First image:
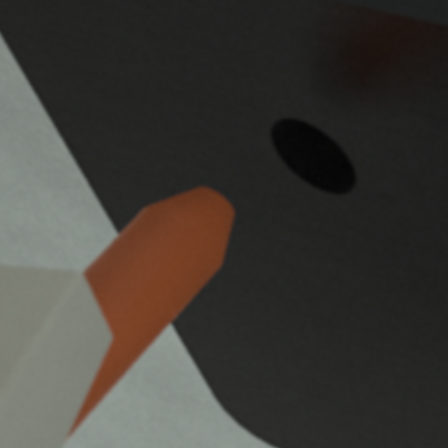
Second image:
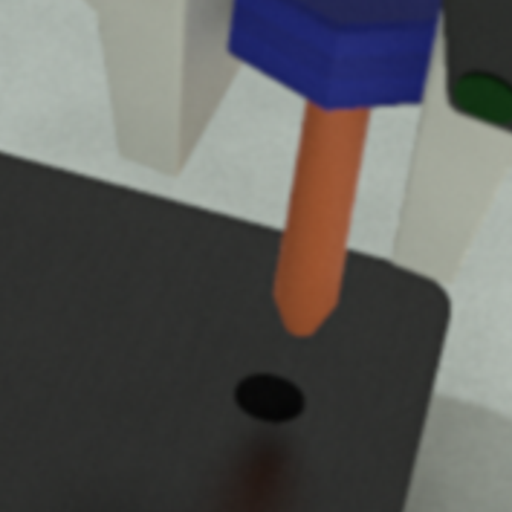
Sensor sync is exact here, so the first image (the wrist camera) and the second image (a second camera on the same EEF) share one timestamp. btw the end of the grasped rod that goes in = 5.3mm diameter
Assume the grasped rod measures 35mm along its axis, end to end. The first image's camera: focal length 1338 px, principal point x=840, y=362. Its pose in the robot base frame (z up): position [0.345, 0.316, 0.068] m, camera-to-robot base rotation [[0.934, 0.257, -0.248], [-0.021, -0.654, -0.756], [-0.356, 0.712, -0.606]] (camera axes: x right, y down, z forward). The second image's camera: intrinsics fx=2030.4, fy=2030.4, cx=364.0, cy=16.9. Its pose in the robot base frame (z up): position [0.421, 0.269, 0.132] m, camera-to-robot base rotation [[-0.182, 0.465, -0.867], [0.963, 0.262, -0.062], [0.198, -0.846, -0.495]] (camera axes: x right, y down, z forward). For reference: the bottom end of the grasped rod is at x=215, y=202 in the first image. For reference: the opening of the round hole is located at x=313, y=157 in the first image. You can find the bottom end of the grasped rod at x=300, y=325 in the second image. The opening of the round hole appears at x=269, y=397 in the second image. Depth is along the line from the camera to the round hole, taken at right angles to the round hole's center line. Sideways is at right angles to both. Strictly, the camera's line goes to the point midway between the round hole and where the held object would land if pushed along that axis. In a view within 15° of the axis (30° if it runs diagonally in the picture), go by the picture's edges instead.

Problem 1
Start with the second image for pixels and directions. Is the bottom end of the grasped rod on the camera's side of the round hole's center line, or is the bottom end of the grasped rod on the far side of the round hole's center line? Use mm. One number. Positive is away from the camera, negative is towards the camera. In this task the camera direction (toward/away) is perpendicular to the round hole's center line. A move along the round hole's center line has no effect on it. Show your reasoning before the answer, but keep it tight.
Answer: The second image: tip at x=300, y=325, round hole at x=269, y=397
The first image: tip at x=215, y=202, round hole at x=313, y=157
Let g be the gap along the axis, d the offset away from the second image's camera, and s the offset to the right in the second image
s ≈ 1.1 mm
In the second image it looks 6.4 mm out along the axis: 0.76 g + 0.65 d = 6.4
In the first image it looks -2.3 mm across the axis (right is positive): -0.65 d - 0.76 s = -2.3
Solving: g = 6.5 mm, d = 2.3 mm
Answer: 2.3
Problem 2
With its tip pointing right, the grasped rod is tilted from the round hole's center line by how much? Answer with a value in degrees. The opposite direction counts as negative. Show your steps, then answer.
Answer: Tip at x=300, y=325
30 mm back along its center line: x=353, y=18
If it were straight, that would be at x=371, y=23
The difference has a component of 18.8 px left
At about 13.05 px/mm, that's 18.8 / 13.05 = 1.4 mm
Its tail end leans asin(1.4 / 30) = 3° that way, so its tip points right
Answer: 3
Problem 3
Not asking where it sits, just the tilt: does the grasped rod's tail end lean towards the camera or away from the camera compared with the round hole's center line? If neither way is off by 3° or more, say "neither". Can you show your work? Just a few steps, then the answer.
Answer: If it were straight, the grasped rod would be seen about 51° from end-on
It's seen about 52° from end-on
Its tail end leans 52 - 51 = 1° away from the camera, so its tip points towards the camera
Answer: neither
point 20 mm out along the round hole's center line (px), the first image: x=99, y=379
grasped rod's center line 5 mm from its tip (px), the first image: x=162, y=259
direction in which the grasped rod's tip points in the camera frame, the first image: [0.36, -0.74, 0.57]
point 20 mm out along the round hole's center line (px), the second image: x=313, y=208
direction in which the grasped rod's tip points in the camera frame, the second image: [-0.15, 0.86, 0.49]
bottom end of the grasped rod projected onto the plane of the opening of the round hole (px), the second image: x=286, y=384
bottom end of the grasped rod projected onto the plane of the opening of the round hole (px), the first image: x=279, y=138
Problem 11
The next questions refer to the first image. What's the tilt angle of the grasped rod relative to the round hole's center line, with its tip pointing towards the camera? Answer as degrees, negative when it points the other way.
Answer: 2
